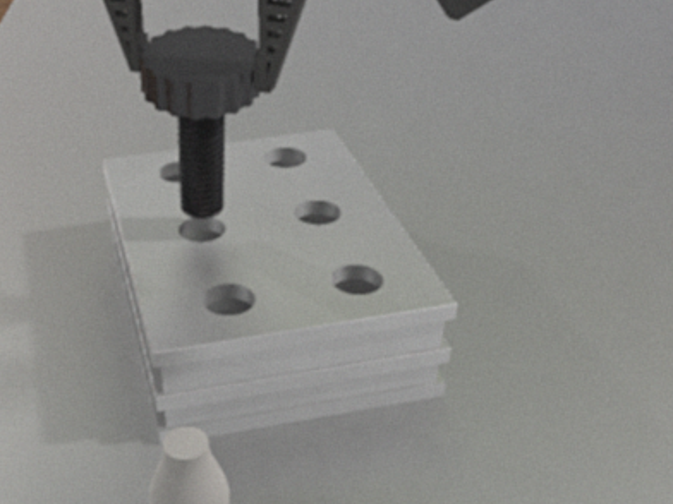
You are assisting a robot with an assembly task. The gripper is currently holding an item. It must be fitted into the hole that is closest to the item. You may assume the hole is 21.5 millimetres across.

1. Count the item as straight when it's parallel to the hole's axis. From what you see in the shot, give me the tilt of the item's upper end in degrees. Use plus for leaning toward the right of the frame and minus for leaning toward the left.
2°

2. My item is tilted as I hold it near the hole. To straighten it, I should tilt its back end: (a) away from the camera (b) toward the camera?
a
